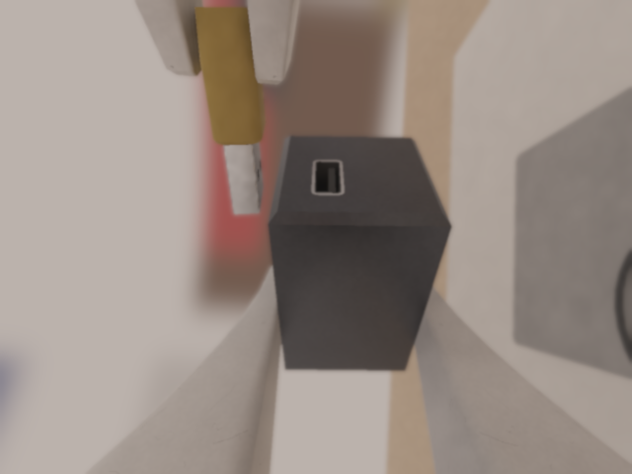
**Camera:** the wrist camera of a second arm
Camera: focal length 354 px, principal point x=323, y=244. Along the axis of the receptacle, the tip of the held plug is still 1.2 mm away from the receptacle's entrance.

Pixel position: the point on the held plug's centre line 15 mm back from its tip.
x=239, y=114
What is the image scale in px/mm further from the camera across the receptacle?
2.5
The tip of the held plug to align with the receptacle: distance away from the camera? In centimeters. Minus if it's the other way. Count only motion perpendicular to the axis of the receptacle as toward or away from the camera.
0.9
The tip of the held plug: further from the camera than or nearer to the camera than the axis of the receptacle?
Nearer
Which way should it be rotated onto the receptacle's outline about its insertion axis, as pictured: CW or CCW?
CW
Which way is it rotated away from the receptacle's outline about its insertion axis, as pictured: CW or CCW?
CCW
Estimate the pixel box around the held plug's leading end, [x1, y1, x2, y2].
[233, 186, 263, 215]
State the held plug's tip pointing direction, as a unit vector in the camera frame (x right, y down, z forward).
[0.00, 0.85, 0.52]
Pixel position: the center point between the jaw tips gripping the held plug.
x=232, y=70
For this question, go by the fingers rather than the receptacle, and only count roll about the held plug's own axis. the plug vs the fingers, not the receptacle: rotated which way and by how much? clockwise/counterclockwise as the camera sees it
counterclockwise, 8°
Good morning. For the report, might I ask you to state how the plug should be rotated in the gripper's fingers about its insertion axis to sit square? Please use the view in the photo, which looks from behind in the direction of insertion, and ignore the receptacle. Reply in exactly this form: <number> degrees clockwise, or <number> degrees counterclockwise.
8 degrees clockwise
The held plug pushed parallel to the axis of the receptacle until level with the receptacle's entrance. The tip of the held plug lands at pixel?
x=250, y=205
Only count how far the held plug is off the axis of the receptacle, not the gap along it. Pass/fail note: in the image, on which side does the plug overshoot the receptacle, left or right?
Left
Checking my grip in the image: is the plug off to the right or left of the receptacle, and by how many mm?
Left, 15 mm
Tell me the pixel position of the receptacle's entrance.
x=327, y=176
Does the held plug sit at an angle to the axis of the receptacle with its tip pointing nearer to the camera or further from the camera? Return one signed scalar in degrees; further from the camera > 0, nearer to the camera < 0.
-10
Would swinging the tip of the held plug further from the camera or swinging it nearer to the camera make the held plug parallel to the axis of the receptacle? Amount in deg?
Further, 10°
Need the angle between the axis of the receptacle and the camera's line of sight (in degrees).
59°
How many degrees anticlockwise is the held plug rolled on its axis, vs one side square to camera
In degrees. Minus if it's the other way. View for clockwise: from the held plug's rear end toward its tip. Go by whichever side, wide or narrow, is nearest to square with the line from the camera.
-8
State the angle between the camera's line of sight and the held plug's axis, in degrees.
66°
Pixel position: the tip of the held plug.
x=249, y=199
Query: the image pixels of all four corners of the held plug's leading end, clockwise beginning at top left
x=240, y=187, x=263, y=186, x=260, y=214, x=233, y=215
